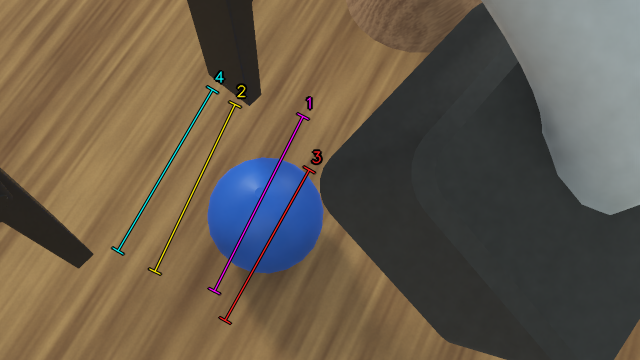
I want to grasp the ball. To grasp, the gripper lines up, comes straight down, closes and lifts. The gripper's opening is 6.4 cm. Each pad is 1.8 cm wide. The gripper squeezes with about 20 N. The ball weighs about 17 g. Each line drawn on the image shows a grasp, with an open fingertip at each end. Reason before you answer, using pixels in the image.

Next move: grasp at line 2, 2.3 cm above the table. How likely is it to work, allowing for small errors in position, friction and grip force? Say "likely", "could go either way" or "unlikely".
Open fingertips: [154, 271] and [235, 104]
Way in: clear.
The fingers overlap it by 0.7 cm from their tips.
They meet a corner or a slope.
That's too steep for friction to hold.
Answer: unlikely
